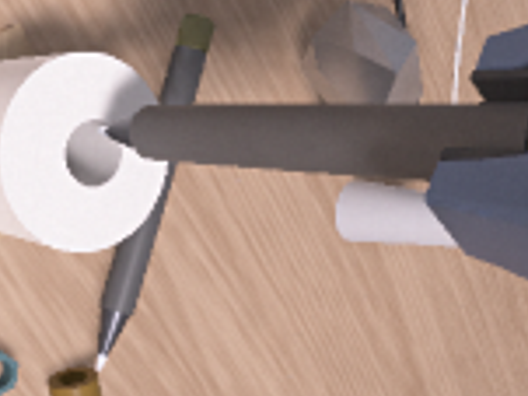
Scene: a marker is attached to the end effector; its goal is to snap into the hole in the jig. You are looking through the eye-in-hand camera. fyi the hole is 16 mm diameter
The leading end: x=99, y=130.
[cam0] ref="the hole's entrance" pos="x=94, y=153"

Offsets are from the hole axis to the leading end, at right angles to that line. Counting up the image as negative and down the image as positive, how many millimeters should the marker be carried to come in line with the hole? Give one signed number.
+5.4 mm
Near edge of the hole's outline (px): x=64, y=151
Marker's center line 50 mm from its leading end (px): x=248, y=136
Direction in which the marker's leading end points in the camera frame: [-0.54, 0.00, 0.84]
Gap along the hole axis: 1.7 mm
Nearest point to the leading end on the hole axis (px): x=97, y=153
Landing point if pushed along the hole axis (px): x=95, y=130
